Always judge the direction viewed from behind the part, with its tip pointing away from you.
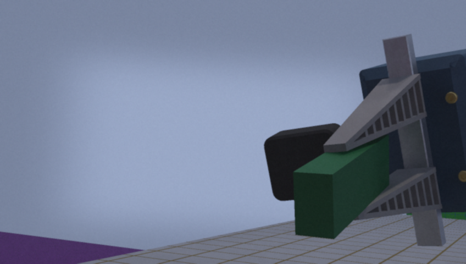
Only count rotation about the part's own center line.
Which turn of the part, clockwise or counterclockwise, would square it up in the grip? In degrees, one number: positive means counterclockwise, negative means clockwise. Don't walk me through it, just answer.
-9

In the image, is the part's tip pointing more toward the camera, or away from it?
Toward
